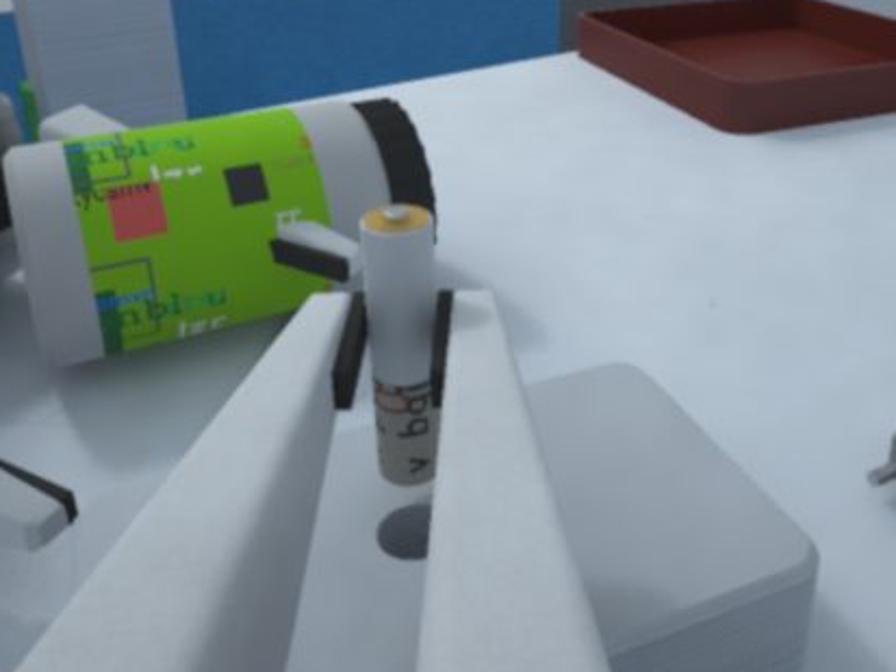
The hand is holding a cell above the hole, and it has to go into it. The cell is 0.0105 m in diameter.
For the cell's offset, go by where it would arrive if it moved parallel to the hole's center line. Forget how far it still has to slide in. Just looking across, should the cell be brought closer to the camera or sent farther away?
closer

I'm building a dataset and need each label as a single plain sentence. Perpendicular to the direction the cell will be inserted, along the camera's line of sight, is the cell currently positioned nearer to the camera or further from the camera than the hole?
It is positioned further from the camera.
